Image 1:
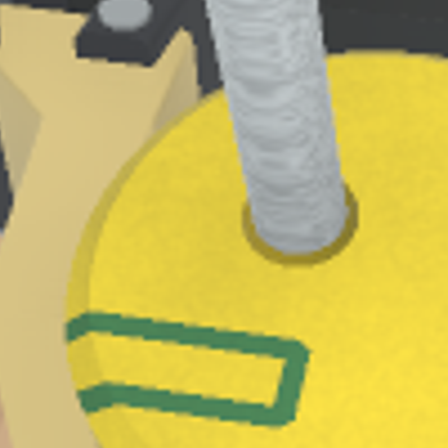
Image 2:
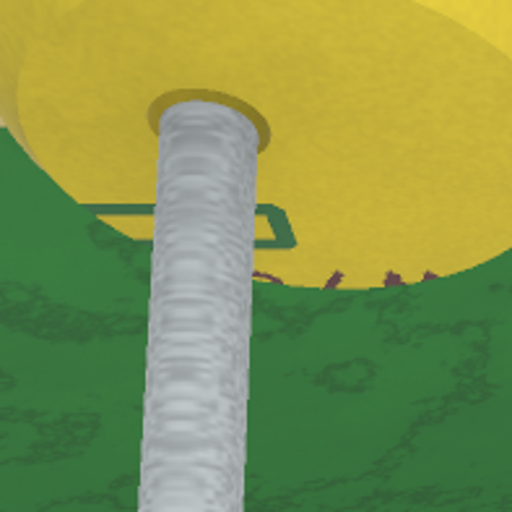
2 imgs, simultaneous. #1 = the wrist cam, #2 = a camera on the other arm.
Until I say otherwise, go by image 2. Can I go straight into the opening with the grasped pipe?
Yes. It's lined up and straight, so guide it straight in.
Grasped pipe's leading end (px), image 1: (299,214)
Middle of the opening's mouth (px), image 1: (300,216)
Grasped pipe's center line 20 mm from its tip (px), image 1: (269,43)
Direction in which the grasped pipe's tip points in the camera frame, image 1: [0.01, 0.37, 0.93]
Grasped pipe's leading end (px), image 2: (209,131)
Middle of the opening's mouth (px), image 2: (209,126)
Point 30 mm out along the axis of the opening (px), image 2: (191,505)
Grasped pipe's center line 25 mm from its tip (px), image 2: (194,444)
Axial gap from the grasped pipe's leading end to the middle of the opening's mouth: 0.000 m
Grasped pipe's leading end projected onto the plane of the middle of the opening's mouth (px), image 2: (209,126)
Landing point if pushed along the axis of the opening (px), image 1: (300,216)
